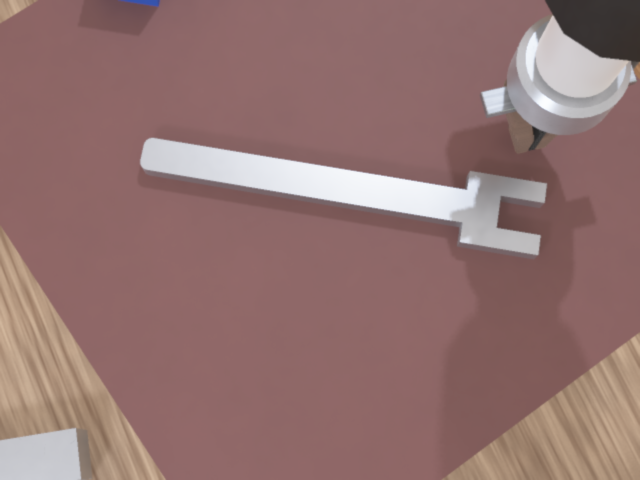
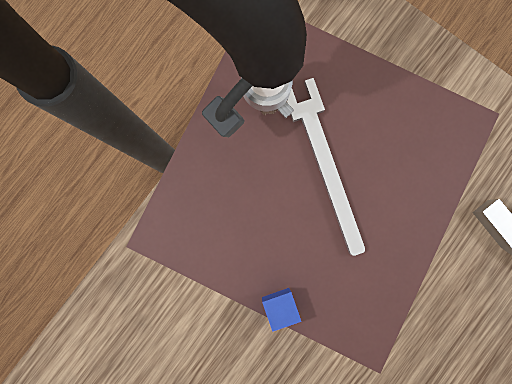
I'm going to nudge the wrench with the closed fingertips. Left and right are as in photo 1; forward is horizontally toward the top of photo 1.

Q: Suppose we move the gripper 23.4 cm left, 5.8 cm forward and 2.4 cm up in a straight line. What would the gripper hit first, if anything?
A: Nothing
